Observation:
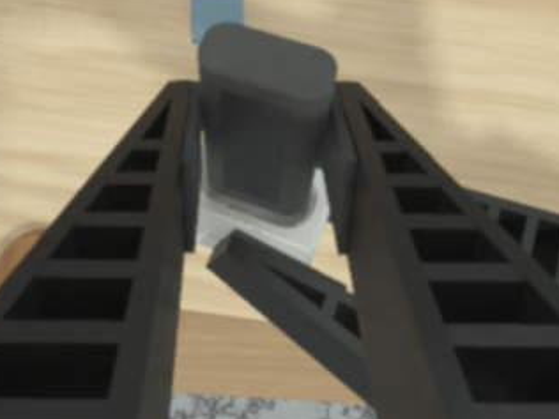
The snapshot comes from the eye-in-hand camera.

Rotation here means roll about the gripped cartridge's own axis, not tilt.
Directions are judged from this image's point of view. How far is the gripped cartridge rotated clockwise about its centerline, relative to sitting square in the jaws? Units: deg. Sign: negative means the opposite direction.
20
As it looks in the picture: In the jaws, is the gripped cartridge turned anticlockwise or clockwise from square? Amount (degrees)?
clockwise, 20 degrees
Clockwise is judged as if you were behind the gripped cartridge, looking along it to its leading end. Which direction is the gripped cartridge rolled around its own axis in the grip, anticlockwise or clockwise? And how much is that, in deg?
clockwise, 20 degrees
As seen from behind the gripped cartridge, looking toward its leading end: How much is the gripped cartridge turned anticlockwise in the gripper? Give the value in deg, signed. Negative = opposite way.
-20
